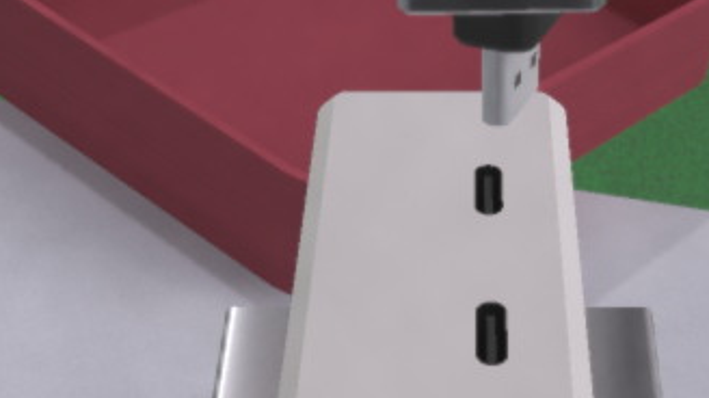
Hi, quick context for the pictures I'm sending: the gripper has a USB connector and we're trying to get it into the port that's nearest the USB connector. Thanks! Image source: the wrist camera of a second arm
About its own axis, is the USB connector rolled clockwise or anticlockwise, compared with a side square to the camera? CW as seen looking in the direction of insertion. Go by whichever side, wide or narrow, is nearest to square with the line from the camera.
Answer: clockwise

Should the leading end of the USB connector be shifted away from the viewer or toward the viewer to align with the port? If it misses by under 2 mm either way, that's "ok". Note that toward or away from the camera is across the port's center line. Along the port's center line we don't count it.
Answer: toward

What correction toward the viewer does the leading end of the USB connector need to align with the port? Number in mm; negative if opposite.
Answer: +3

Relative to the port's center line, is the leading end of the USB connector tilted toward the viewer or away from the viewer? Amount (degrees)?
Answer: 5° toward

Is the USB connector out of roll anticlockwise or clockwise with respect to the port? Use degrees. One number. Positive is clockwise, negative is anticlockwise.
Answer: +22

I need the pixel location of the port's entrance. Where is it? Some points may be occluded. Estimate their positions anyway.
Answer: [491, 332]

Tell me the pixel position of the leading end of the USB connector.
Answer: [510, 105]

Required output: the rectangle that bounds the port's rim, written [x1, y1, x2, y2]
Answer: [475, 301, 508, 365]

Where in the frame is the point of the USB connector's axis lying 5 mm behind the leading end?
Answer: [511, 47]

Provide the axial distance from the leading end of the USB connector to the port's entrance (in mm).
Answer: 22

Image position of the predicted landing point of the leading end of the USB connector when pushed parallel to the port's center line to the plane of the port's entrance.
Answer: [505, 311]
